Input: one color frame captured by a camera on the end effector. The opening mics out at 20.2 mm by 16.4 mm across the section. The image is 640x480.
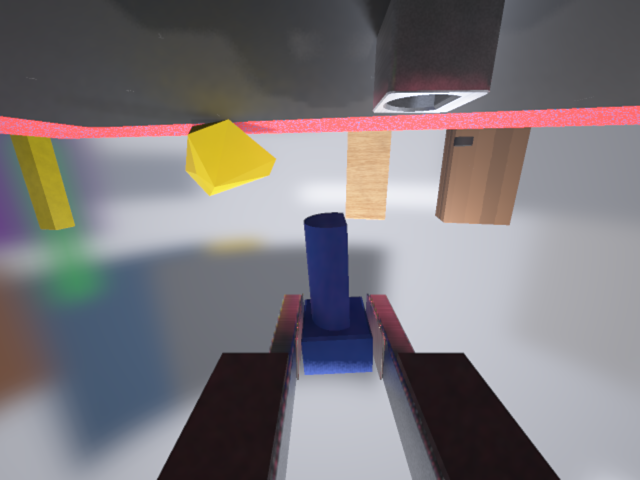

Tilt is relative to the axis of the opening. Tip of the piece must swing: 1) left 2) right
2
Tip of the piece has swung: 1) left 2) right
1
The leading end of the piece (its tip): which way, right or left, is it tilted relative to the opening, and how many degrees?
Left, 3°
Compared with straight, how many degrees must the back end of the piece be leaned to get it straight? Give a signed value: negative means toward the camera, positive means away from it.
-5°
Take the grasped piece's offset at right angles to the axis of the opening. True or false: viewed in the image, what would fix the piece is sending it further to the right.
True
